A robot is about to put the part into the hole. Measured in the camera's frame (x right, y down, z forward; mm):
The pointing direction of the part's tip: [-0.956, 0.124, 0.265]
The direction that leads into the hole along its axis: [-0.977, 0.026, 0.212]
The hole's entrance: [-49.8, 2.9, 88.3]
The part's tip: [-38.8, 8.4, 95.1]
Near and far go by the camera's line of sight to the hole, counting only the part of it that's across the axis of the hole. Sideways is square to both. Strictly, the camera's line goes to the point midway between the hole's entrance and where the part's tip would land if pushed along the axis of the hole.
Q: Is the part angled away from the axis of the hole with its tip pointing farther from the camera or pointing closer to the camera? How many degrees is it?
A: 3.5° farther

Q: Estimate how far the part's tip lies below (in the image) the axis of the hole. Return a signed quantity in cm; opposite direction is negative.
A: +0.5

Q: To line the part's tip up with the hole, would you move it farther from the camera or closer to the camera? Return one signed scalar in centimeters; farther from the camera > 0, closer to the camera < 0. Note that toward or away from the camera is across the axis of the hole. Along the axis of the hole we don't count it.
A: -0.9

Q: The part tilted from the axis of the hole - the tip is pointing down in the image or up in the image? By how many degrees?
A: 5.5° down
